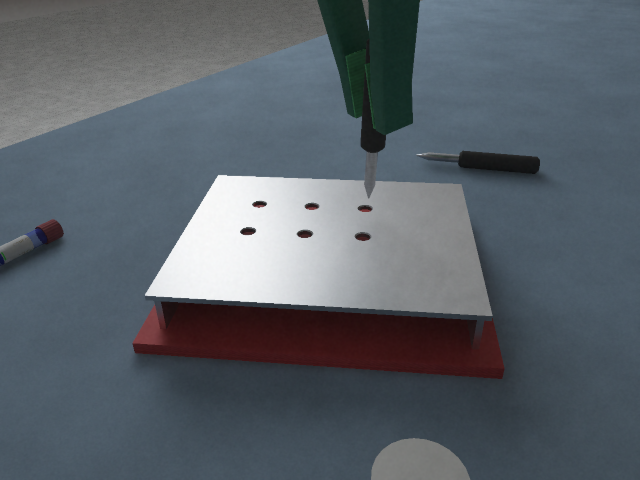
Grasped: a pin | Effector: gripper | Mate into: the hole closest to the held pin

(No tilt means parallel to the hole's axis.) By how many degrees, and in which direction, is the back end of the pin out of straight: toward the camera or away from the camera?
10°, toward the camera
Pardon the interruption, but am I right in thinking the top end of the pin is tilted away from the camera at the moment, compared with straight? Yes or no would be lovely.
No
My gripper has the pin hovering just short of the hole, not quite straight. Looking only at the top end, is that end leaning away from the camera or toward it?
Toward the camera.
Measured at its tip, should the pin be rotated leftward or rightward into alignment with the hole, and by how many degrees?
Rightward, 2°
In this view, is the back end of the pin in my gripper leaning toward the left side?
No
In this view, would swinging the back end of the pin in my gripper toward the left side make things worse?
No
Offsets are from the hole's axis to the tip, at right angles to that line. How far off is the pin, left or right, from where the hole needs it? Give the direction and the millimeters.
1.5 mm right
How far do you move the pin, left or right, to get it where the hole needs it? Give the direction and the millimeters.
1.5 mm left
